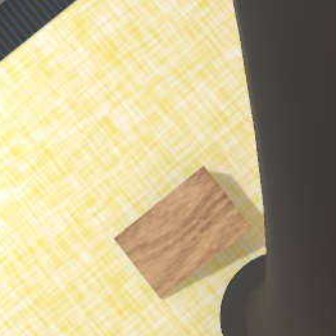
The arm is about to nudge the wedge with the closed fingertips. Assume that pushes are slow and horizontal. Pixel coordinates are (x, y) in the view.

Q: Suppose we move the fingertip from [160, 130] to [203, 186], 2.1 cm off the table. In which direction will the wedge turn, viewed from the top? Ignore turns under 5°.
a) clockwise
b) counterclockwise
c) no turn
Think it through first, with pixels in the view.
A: In the view, it goes mostly down.
The center of mass is at [193, 224].
The push's line passes right of the center of mass.
Pushing down, right of the center of mass, turns it clockwise.
Answer: a
